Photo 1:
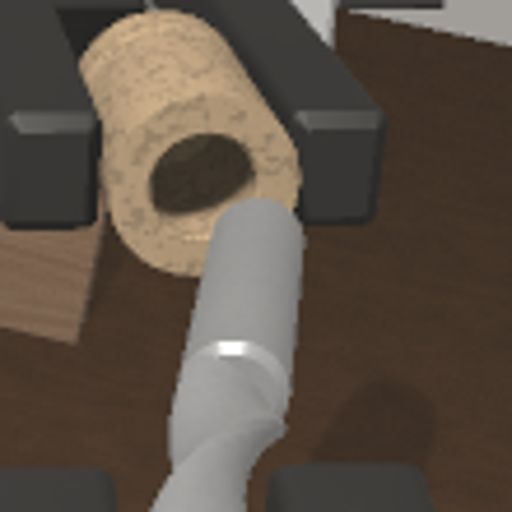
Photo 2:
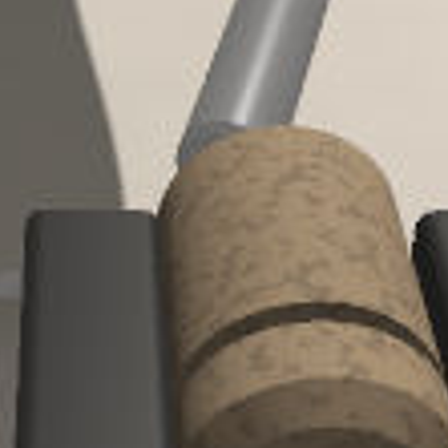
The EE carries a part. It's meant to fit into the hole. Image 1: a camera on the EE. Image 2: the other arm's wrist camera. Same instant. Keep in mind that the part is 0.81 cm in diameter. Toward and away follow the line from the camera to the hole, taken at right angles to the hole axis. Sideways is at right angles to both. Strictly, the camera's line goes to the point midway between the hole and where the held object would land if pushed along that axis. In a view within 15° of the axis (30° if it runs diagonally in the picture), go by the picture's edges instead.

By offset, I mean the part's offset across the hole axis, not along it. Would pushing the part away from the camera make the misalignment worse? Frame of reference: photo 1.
Yes
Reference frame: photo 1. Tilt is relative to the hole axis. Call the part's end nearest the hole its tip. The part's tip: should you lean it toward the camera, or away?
toward
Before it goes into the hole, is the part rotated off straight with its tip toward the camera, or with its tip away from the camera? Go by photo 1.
It's rotated with its tip away from the camera.
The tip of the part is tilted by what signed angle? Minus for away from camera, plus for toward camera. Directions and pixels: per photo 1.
-10°
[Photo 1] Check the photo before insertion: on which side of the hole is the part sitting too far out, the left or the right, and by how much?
The right, 2.0 mm
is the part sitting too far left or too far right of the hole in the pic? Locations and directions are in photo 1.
too far right
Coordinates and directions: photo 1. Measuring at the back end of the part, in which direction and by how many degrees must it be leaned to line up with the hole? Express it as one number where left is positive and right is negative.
-11°
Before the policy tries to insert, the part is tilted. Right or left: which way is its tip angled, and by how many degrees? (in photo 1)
Right, 11 degrees
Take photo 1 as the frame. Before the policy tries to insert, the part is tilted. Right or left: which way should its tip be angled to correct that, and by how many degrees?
Left, 11 degrees
